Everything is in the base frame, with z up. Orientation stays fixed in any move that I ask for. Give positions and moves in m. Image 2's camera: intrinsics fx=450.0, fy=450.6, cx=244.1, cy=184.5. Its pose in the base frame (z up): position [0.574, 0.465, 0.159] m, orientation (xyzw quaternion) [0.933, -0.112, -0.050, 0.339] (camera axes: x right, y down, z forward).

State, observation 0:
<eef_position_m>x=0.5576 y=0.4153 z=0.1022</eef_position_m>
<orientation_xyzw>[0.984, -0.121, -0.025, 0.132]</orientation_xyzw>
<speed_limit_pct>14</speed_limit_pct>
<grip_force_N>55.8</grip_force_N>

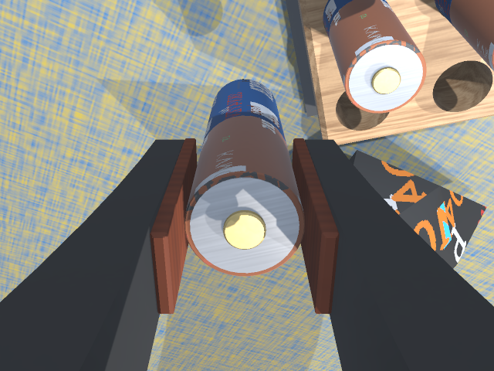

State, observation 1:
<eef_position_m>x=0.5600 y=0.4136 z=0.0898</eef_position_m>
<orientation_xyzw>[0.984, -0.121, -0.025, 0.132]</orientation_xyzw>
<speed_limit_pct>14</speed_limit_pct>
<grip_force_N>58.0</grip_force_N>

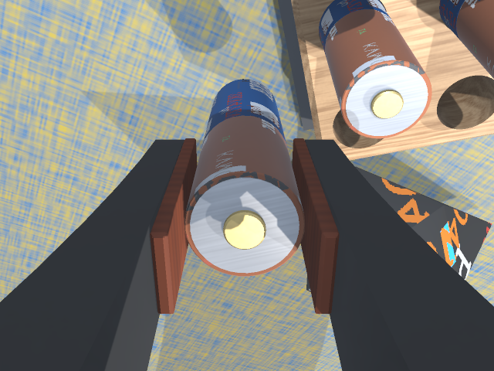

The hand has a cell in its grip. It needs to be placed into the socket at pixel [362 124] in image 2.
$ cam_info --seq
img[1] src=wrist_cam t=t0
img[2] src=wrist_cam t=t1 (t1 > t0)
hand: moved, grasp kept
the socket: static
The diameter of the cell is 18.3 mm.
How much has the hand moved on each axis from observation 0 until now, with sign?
x=0.0024 y=-0.0017 z=-0.0124
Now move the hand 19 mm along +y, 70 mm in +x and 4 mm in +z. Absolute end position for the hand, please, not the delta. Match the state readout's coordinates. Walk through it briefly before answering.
Now at x=0.5600 y=0.4136 z=0.0898
Move by x=0.0700 y=0.0190 z=0.0040
x: 0.5600 + 0.0700 = 0.6300
y: 0.4136 + 0.0190 = 0.4326
z: 0.0898 + 0.0040 = 0.0938
Answer: x=0.6300 y=0.4326 z=0.0938
